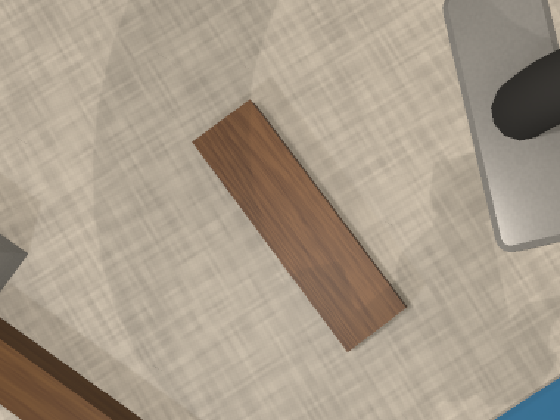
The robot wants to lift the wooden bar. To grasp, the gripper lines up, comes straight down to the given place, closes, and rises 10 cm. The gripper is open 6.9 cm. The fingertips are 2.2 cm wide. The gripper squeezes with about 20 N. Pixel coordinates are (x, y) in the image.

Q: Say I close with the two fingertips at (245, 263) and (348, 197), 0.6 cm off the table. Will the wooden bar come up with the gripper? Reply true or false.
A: true
